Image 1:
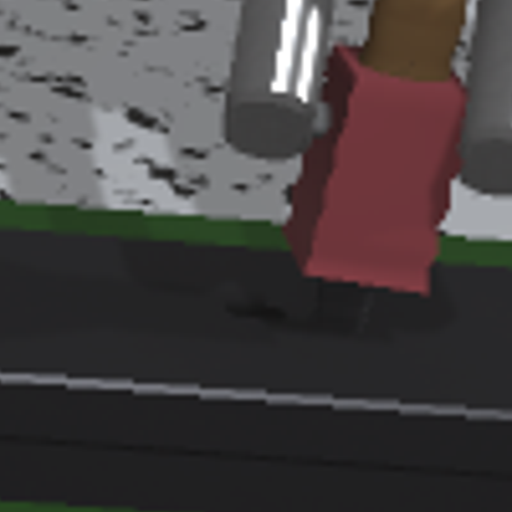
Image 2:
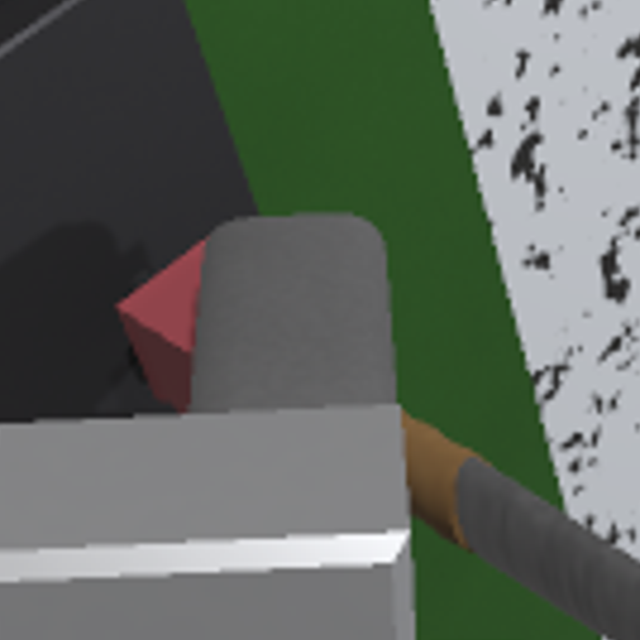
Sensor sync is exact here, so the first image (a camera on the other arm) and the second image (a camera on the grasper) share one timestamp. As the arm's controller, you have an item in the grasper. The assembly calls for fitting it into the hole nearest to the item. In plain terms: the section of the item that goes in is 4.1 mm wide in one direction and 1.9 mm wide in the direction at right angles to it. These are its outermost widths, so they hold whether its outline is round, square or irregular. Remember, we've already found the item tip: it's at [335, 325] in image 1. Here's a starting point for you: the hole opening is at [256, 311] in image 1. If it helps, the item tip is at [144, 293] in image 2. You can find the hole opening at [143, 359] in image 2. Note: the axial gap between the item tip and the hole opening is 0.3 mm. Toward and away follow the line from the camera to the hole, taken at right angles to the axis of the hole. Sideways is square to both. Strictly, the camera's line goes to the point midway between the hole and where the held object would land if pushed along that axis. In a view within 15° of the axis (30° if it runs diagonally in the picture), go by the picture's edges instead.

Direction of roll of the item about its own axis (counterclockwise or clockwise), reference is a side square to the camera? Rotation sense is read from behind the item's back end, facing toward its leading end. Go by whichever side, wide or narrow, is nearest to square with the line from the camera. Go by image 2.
clockwise
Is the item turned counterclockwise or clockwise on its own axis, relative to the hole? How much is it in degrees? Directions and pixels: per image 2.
1° clockwise
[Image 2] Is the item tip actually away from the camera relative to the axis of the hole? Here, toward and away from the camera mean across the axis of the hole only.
no
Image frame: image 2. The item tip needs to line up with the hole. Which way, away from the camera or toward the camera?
away
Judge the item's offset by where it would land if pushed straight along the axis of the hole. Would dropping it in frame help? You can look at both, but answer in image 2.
Yes
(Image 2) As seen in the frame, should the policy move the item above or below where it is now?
Below
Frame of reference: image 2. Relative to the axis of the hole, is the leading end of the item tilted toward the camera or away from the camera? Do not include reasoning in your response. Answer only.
away
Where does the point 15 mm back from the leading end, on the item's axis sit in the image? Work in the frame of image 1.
[385, 137]
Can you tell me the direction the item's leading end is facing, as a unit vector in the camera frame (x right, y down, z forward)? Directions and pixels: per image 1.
[-0.16, 0.92, 0.35]
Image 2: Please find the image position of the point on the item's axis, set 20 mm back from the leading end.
[304, 396]
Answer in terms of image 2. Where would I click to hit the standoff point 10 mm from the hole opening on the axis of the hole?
[224, 415]
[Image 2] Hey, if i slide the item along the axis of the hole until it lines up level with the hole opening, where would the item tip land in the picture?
[141, 292]
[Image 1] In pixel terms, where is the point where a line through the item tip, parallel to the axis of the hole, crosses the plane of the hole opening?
[334, 328]
